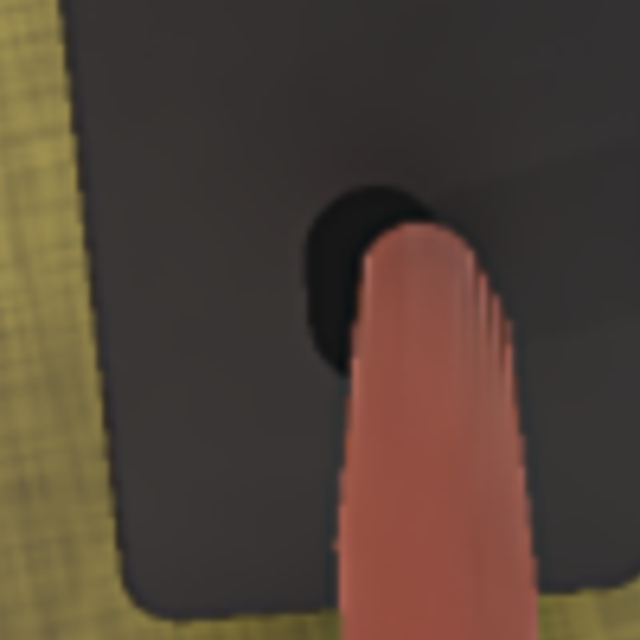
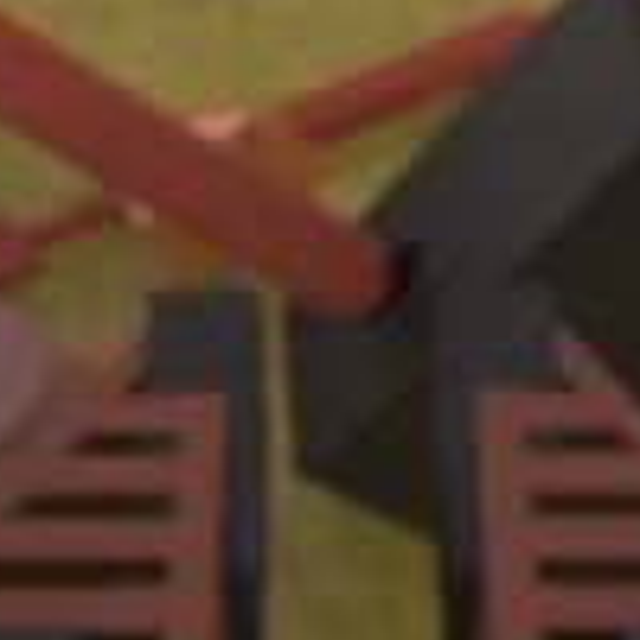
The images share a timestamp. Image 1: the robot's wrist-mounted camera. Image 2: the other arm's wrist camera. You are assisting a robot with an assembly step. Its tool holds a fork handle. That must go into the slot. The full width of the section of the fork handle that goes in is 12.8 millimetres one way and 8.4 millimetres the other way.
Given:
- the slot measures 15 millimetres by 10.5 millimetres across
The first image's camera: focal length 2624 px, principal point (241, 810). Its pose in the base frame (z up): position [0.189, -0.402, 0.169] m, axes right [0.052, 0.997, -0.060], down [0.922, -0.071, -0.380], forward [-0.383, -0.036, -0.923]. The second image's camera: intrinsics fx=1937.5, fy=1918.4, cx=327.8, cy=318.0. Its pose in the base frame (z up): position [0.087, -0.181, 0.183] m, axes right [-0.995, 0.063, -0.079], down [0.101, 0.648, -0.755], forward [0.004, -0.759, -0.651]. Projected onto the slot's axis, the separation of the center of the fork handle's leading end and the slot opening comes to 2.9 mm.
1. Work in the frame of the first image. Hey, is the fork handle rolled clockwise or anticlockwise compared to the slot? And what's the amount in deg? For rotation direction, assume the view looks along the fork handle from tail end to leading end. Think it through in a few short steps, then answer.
Across its leading end, its midline runs from (405, 310) to (464, 276)
Matched to the slot, that would run from (400, 295) to (469, 291)
So it's rolled about 27° anticlockwise
Answer: anticlockwise, 27°

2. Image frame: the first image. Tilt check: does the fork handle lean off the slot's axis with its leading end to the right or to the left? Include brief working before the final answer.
Leading end at (434, 293)
50 mm back along its center line: (437, 524)
If it were straight, that would be at (493, 533)
The difference has a component of 53.2 px to the left
At about 17.95 px/mm, that's 53.2 / 17.95 = 3.0 mm
Its tail end leans asin(3.0 / 50) = 3° that way, so its leading end points to the right
Answer: right

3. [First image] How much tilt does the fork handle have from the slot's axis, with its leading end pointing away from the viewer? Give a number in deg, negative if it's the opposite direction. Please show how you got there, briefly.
If it were straight, the fork handle would be seen about 16° from end-on
It's seen about 15° from end-on
Its tail end leans 16 - 15 = 1° toward the viewer, so its leading end points away from the viewer
Answer: 1

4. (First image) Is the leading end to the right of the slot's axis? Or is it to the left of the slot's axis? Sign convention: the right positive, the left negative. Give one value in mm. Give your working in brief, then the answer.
Leading end at (434, 293), slot at (376, 286)
Gap along the axis ≈ 2.9 mm
Pushed straight in, it lands at (432, 283)
Its miss has a component of 55.1 px to the right
Scale that way ≈ 13.57 px/mm
Offset = 55.1 / 13.57 = 4.1 mm
Answer: 4.1
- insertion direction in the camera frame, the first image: [0.00, -0.45, 0.90]
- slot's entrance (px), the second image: (388, 281)
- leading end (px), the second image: (375, 291)
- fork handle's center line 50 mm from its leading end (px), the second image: (78, 114)
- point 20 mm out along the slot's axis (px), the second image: (276, 221)
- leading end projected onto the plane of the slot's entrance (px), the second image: (391, 299)

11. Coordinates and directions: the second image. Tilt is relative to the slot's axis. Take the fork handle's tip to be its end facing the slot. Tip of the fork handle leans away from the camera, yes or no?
No

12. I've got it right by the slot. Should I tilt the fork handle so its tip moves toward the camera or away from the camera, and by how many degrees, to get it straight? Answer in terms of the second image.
Tip away from the camera, 3°
